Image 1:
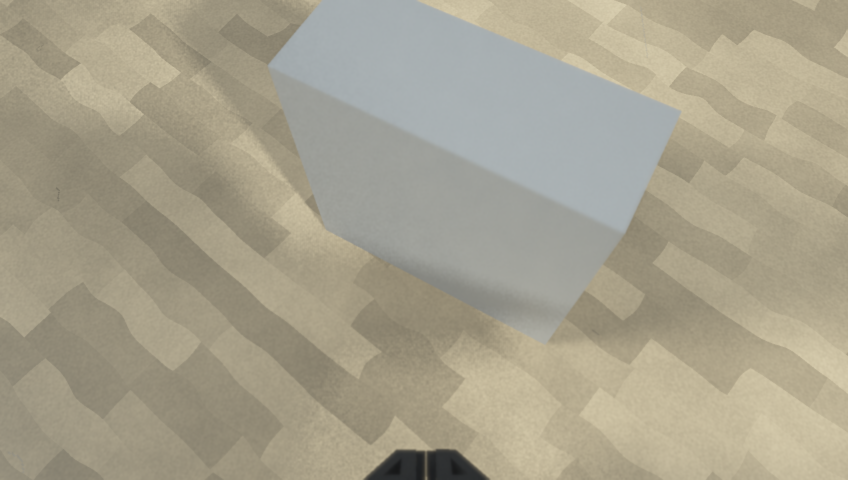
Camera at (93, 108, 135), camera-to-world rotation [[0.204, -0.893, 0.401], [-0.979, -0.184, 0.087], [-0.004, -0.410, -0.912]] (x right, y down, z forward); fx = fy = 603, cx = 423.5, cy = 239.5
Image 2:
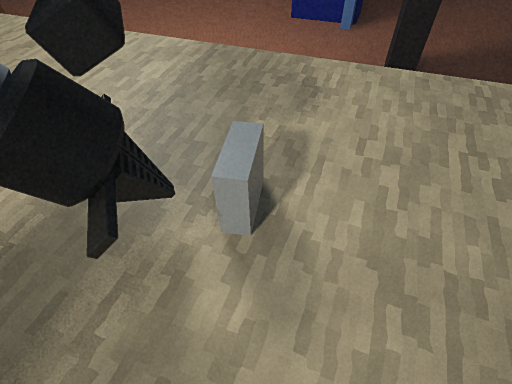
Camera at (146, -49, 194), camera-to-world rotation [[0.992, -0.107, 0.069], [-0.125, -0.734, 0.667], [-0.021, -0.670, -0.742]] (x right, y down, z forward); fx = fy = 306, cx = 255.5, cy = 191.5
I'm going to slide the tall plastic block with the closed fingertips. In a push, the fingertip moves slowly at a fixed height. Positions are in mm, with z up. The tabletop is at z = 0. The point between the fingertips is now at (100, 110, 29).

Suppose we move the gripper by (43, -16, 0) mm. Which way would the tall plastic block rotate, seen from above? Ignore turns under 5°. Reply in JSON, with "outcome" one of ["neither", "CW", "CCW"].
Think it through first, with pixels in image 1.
The push goes from (426, 460) to (549, 246).
In image 1, it goes mostly up.
The center of mass is at (460, 185). Projected to the push's height, it's at (459, 189).
The push's line passes right of the center of mass.
Pushing up, right of the center of mass, turns it counterclockwise.
Answer: {"outcome": "CCW"}
